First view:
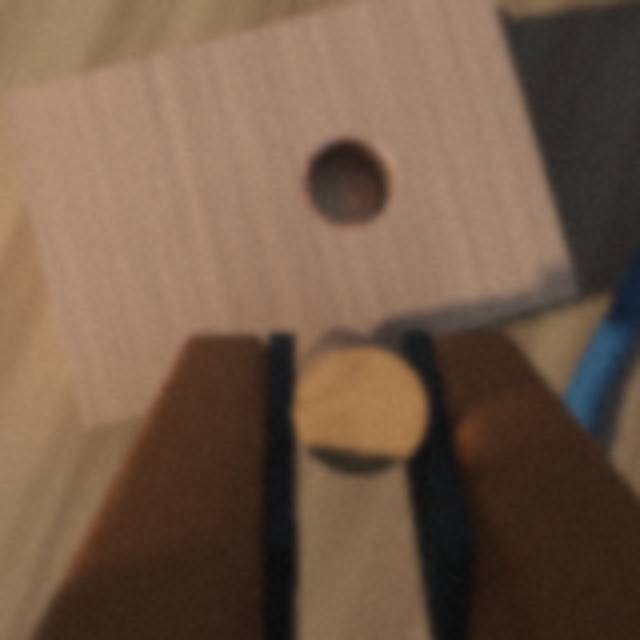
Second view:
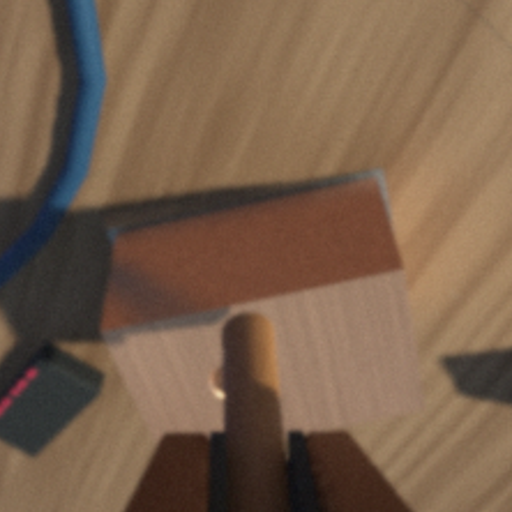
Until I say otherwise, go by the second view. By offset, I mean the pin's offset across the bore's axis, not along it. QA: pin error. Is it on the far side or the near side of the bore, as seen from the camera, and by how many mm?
Near side, 19 mm
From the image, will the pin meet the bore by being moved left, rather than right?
Yes
